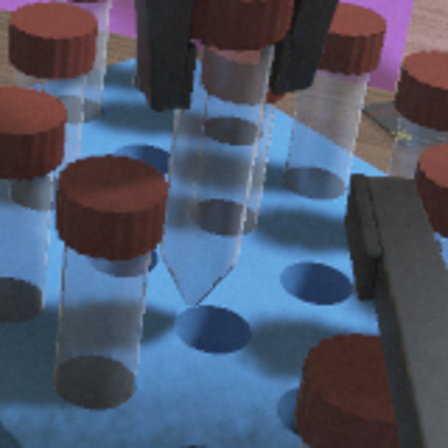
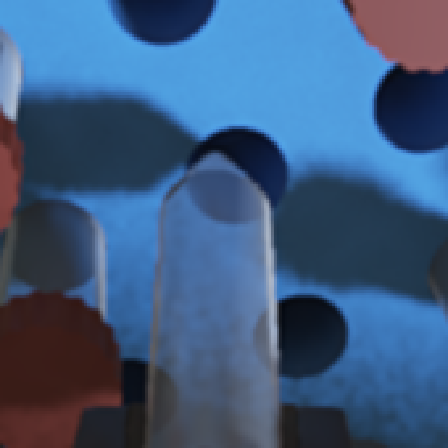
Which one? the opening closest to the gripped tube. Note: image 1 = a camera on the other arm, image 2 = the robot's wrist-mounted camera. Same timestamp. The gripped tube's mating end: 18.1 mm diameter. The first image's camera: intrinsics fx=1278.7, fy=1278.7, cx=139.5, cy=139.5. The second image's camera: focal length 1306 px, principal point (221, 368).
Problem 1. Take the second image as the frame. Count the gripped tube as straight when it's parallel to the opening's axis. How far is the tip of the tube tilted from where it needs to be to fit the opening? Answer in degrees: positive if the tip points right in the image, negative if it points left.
+7°
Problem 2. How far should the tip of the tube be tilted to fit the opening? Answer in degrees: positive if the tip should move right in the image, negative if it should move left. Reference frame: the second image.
-7°
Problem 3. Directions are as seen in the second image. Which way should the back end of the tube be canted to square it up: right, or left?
It should be canted right.
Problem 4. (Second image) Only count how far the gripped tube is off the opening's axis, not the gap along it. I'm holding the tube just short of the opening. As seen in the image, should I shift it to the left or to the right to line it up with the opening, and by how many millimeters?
To the right, 3.2 mm
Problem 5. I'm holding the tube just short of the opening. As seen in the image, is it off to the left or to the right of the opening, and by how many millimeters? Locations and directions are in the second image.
To the left, 3.2 mm
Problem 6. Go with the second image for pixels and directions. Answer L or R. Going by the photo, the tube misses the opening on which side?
L
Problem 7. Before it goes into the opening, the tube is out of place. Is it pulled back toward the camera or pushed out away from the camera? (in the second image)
Pulled back
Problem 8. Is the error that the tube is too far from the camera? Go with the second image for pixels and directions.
No
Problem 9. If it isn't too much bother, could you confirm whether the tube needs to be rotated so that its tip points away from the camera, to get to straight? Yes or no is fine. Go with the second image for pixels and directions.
Yes
